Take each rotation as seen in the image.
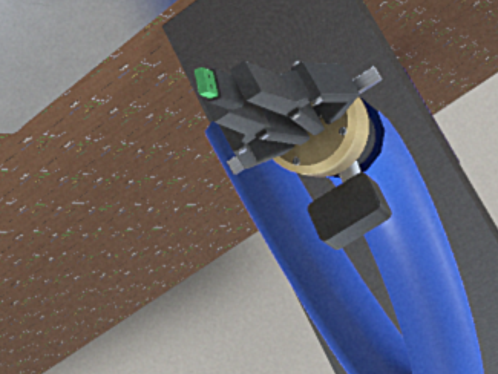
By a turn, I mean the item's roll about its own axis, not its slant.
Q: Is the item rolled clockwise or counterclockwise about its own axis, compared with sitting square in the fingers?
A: clockwise
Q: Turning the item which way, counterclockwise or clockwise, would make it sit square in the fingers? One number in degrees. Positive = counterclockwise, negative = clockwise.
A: 16
